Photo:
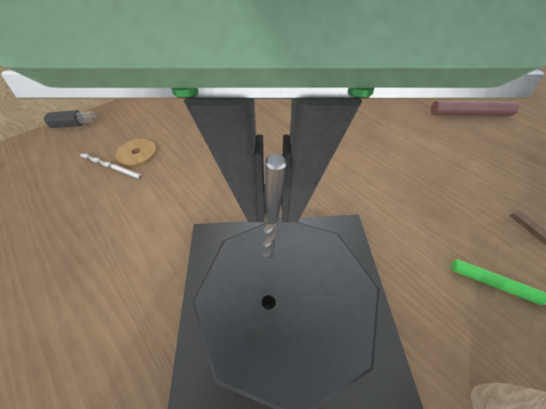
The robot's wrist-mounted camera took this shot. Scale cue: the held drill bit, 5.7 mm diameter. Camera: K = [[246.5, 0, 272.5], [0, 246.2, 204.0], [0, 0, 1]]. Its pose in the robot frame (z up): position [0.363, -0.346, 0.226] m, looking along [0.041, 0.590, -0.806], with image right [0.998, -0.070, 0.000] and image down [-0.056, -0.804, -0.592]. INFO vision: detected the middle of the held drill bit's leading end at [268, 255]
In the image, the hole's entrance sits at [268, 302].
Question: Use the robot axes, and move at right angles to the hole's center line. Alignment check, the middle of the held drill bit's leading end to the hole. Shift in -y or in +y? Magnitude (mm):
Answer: 17 mm -y
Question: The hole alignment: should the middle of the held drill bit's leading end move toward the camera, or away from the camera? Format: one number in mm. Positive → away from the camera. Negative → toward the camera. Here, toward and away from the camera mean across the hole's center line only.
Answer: -17
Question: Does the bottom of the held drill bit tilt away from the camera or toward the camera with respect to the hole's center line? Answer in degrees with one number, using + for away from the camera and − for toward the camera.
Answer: 5
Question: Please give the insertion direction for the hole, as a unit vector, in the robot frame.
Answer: [0.00, 0.00, -1.00]
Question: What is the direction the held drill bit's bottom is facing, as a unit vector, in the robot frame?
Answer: [-0.04, 0.08, -1.00]
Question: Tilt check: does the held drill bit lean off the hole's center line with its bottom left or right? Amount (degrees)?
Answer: 2 deg left
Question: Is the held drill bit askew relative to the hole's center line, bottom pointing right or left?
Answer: left
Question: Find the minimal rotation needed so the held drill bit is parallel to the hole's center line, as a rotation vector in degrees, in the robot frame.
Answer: [-5, -2, 0]
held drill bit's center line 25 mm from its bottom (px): [269, 235]
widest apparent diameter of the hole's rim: 15 px
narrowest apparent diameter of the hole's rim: 14 px
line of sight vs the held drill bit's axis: 20 deg
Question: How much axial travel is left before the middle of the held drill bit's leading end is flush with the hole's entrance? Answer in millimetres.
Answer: Can't tell exactly when looking along the axis: roughly 14 to 30 mm. A look from the side would settle it.
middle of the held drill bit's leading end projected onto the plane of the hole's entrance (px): [268, 271]
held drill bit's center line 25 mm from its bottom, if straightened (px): [267, 231]
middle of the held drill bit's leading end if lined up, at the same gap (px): [268, 289]
